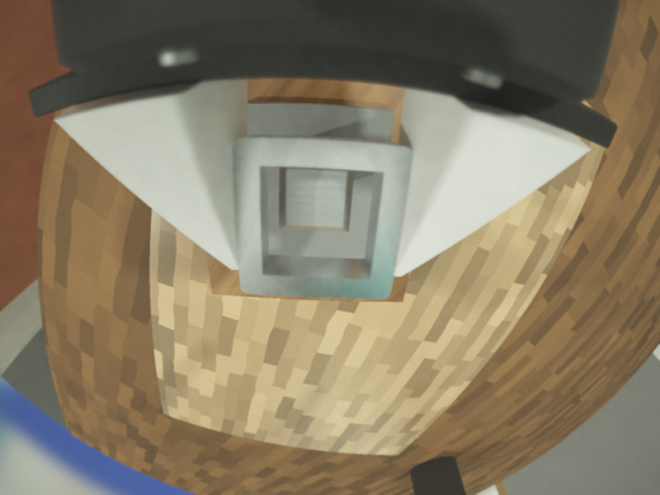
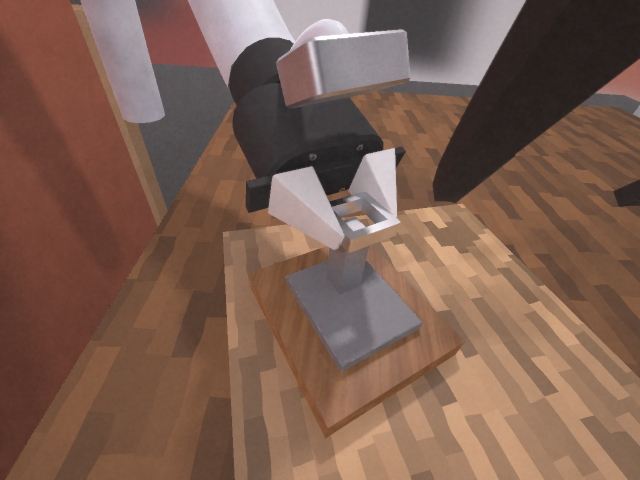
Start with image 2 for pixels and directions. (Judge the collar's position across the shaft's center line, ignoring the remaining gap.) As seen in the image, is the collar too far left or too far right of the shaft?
Too far right

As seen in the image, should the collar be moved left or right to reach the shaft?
Left

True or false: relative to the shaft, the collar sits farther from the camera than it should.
False

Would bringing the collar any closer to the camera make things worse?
Yes

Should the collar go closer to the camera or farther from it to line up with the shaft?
Farther
